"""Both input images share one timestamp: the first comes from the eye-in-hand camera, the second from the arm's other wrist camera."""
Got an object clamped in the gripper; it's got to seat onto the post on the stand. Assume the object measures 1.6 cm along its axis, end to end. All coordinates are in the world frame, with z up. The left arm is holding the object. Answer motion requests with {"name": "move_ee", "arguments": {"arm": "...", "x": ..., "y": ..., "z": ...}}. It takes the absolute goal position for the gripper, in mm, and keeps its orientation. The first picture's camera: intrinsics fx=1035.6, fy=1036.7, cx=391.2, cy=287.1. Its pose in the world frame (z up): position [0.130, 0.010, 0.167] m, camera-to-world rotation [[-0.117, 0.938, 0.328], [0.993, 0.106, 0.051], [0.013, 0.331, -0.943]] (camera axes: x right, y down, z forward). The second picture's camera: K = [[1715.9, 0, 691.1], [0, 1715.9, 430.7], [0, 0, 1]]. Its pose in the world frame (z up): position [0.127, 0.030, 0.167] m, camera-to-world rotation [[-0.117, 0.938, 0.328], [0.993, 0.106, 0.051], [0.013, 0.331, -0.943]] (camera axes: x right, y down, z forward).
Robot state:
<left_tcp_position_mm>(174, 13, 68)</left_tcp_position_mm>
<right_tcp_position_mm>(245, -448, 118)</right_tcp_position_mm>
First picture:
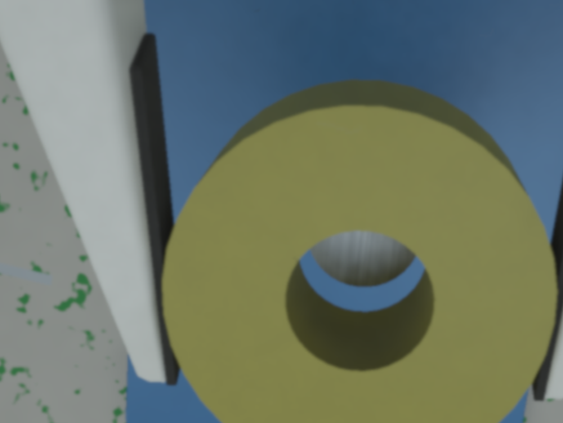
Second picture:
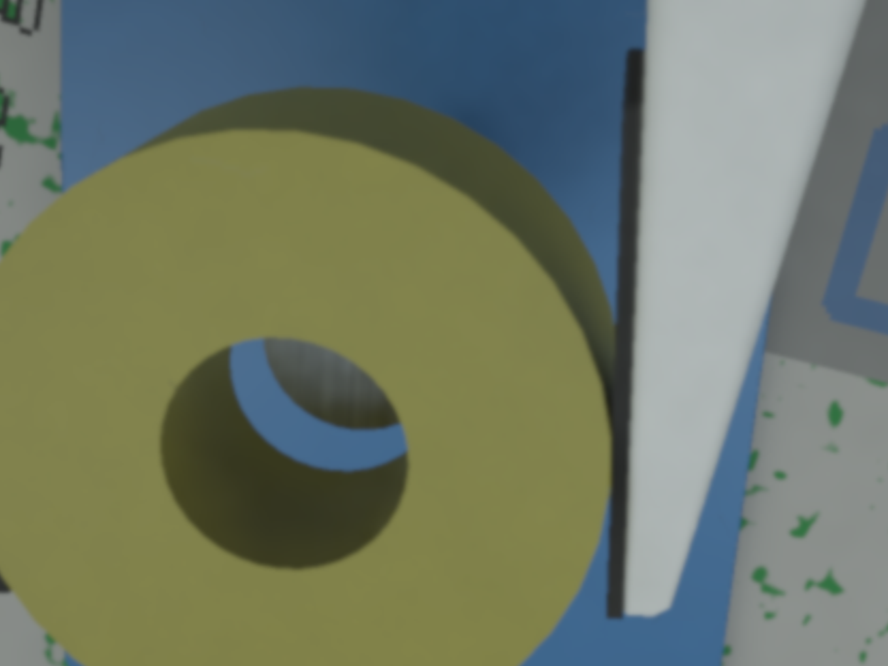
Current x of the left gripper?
174
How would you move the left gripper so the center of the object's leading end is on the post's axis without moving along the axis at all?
{"name": "move_ee", "arguments": {"arm": "left", "x": 174, "y": 13, "z": 68}}
